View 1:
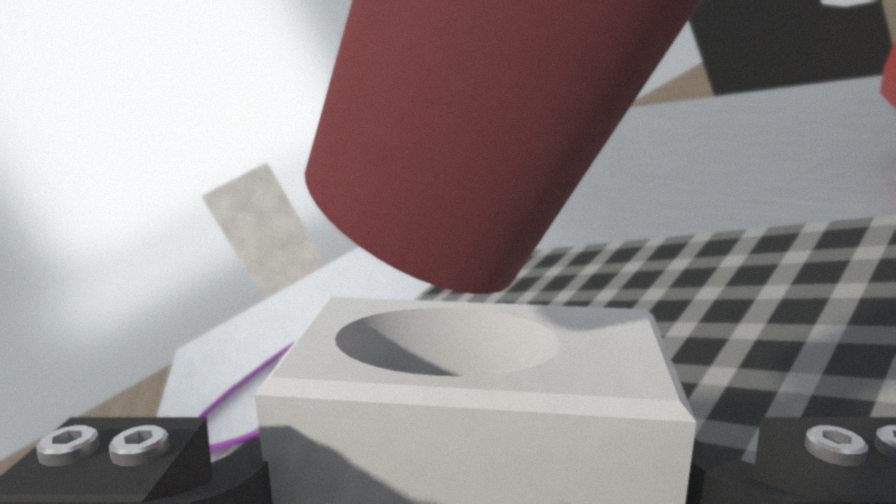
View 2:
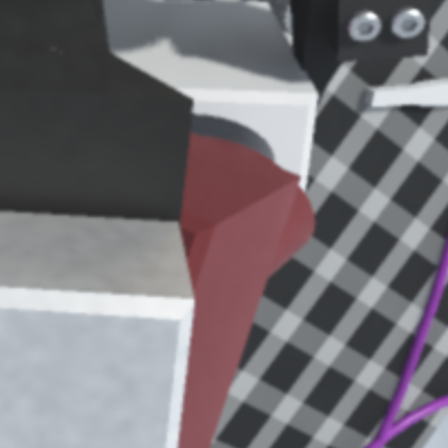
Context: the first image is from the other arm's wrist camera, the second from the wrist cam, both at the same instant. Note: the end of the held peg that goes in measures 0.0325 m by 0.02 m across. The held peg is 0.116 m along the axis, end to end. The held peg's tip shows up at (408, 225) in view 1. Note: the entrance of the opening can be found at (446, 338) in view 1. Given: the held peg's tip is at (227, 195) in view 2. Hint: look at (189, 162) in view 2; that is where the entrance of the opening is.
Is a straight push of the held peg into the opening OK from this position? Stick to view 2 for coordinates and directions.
Not yet. Swing the held peg's rear end 17° right and 29° away from the camera, pivoting on its tip. Twist it 12° counterclockwise, as seen from its rear end. Move the held peg 5.5 mm left and 2.7 mm away from the camera. Then push it straight in.

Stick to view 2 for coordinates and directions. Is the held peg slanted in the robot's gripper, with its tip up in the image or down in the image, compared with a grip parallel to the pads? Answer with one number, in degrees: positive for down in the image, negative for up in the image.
+20

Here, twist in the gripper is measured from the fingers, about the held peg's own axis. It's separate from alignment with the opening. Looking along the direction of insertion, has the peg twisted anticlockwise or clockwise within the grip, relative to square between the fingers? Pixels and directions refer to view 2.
clockwise

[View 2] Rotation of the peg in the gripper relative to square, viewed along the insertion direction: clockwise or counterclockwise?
Clockwise
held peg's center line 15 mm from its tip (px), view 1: (447, 140)
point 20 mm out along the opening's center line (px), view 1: (444, 213)
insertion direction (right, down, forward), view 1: [0.01, 0.94, 0.34]
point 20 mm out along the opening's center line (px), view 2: (202, 216)
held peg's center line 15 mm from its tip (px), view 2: (205, 206)
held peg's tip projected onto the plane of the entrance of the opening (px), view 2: (212, 144)
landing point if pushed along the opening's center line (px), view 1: (413, 350)
